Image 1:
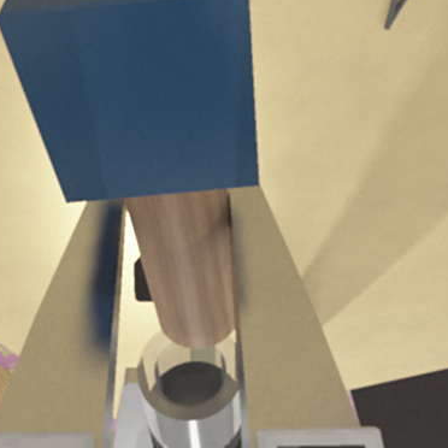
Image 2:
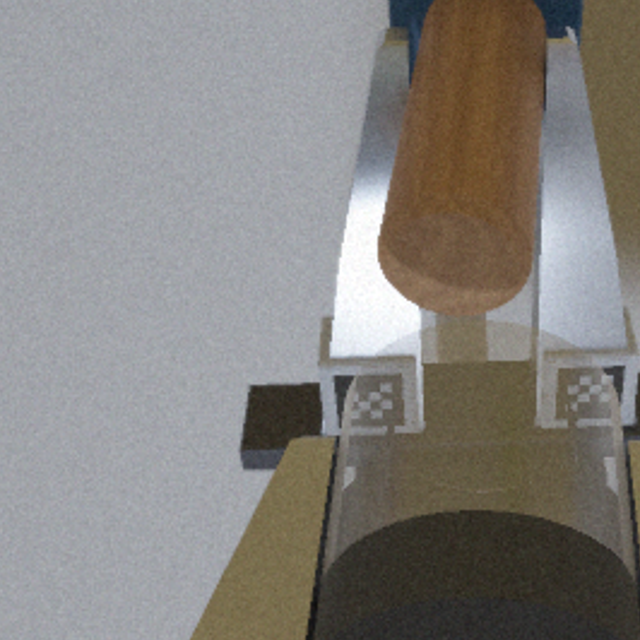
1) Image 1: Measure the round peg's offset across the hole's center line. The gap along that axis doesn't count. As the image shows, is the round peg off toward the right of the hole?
Yes

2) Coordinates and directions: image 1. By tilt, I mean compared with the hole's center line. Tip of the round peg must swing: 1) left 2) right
1

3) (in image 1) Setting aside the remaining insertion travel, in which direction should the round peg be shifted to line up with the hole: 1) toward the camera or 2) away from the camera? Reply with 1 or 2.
2

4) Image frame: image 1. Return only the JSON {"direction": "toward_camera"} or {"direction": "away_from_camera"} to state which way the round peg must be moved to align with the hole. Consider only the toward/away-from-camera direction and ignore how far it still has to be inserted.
{"direction": "away_from_camera"}
